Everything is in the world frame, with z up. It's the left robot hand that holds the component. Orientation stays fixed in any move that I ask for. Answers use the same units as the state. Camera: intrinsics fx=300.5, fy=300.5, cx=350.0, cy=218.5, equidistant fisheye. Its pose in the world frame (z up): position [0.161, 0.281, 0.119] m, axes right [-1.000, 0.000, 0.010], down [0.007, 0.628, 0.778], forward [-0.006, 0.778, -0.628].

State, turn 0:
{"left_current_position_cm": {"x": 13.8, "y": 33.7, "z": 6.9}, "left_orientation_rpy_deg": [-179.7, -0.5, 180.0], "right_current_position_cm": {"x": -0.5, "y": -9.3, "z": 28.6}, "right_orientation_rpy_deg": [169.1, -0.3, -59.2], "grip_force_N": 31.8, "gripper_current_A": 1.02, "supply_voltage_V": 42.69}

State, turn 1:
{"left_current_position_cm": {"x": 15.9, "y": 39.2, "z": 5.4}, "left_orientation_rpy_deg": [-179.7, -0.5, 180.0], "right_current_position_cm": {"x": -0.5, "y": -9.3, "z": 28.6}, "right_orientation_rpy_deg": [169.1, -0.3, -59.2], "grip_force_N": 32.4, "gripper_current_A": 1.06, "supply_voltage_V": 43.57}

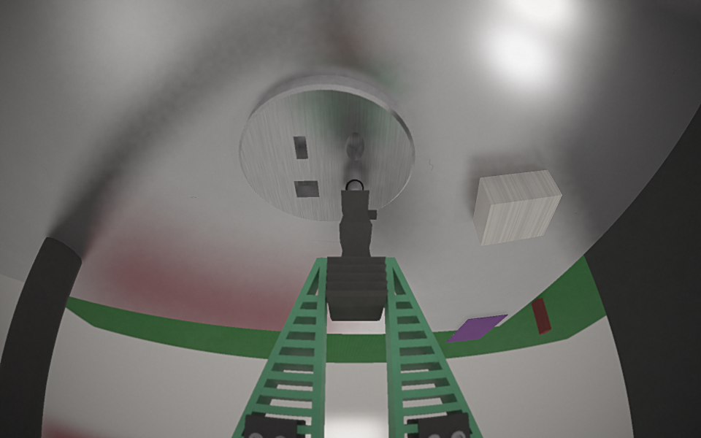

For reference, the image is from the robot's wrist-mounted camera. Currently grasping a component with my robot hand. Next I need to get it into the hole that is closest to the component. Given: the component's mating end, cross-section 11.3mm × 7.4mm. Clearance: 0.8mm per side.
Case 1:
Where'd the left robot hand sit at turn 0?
{"x": 13.8, "y": 33.7, "z": 6.9}
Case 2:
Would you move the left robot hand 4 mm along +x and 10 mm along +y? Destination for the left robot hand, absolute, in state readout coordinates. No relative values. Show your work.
Now at {"x": 15.9, "y": 39.2, "z": 5.4}
Move by {"x": 0.4, "y": 1.0, "z": 0.0}
x: 15.9 + 0.4 = 16.3
y: 39.2 + 1.0 = 40.2
z: 5.4 + 0.0 = 5.4
Answer: {"x": 16.3, "y": 40.2, "z": 5.4}
